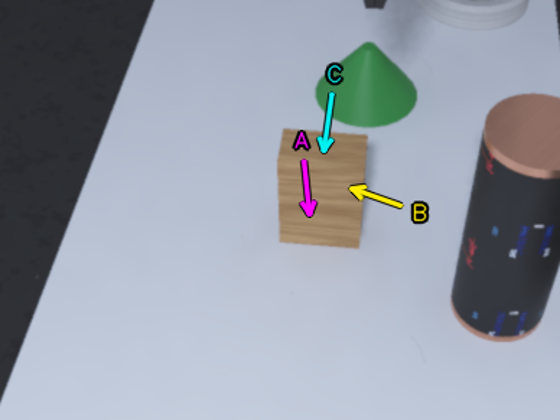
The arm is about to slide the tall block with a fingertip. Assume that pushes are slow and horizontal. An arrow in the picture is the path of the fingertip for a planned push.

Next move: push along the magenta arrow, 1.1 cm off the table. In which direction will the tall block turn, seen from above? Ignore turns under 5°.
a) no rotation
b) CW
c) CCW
c

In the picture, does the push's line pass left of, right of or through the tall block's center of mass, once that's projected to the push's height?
Left of it

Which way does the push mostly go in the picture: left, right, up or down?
down

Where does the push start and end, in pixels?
From (304, 161) to (309, 214)
